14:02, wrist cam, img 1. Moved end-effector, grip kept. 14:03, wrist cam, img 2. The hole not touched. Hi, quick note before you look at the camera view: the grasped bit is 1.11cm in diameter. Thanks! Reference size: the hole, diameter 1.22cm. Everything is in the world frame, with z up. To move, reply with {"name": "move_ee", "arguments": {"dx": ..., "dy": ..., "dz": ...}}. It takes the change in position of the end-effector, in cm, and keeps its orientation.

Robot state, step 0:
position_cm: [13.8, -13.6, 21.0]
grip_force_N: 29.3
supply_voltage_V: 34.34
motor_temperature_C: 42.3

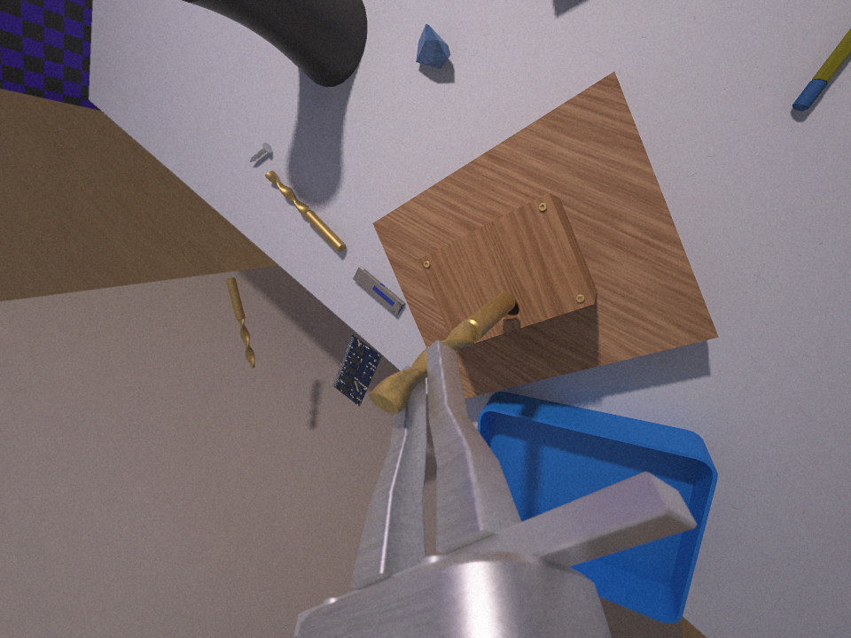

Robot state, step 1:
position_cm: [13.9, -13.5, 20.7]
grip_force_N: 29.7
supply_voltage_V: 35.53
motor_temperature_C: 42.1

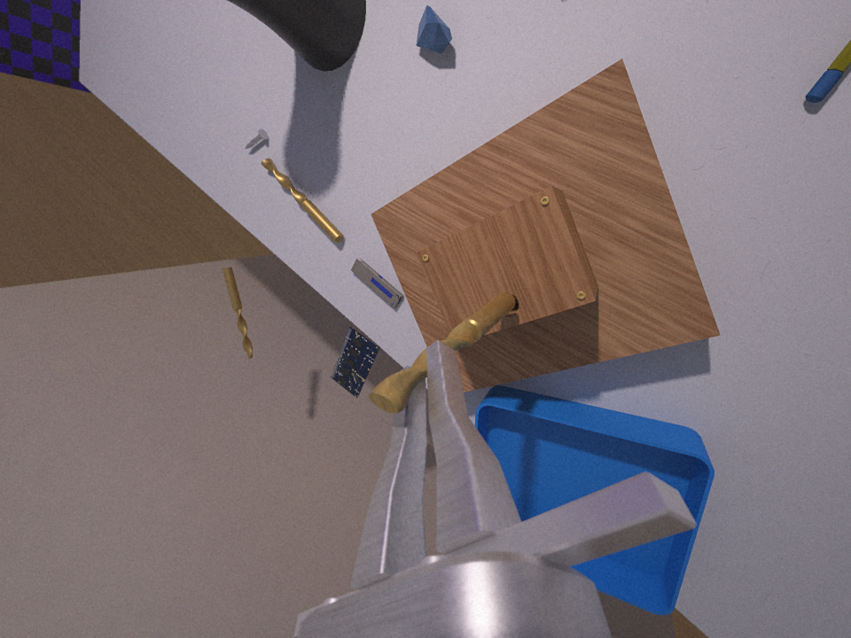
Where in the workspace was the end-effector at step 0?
[13.8, -13.6, 21.0]
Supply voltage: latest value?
35.53 V
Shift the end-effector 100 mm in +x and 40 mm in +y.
{"name": "move_ee", "arguments": {"dx": 10.0, "dy": 4.0, "dz": 0.0}}
